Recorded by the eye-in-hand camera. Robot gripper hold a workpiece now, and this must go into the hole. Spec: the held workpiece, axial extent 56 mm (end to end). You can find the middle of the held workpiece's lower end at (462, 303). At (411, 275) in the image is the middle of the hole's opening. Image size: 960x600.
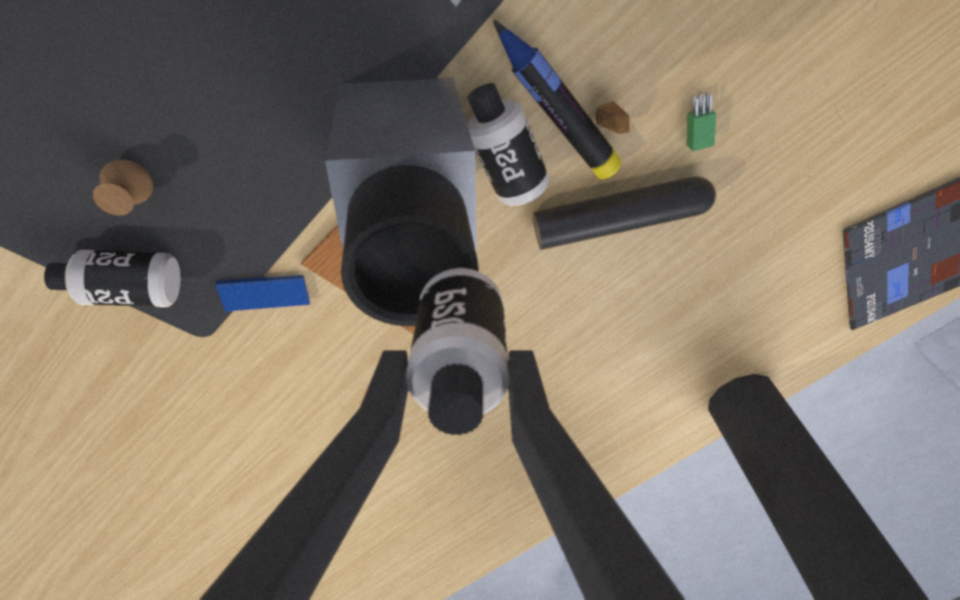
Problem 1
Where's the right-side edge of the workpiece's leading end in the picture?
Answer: (497, 301)
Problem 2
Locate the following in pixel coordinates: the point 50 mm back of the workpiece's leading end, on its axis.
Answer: (456, 398)
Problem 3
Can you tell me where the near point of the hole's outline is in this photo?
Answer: (404, 227)
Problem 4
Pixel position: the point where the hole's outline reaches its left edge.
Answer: (355, 281)
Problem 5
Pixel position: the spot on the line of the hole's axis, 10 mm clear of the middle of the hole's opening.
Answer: (412, 294)
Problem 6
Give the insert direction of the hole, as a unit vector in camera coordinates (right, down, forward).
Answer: [-0.13, -0.63, 0.77]
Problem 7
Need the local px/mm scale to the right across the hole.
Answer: 3.0
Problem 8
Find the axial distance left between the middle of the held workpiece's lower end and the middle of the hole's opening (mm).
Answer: 4.2 mm
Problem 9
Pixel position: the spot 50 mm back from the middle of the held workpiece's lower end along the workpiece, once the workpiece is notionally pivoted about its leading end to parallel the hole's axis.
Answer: (481, 420)
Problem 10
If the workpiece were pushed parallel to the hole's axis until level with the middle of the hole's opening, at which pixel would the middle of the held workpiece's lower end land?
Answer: (460, 295)
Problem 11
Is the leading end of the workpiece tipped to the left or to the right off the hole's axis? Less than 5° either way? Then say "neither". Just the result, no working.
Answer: Right
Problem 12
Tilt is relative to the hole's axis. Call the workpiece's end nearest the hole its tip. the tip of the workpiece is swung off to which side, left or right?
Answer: right
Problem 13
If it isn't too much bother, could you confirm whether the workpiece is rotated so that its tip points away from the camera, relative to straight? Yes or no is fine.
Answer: Yes
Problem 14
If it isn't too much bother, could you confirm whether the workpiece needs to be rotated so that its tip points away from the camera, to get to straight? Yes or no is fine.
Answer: No
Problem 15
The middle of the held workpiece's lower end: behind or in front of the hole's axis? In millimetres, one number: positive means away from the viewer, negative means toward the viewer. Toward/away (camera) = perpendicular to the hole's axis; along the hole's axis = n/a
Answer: 10.9
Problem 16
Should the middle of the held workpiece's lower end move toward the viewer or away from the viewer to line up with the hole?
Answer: Toward
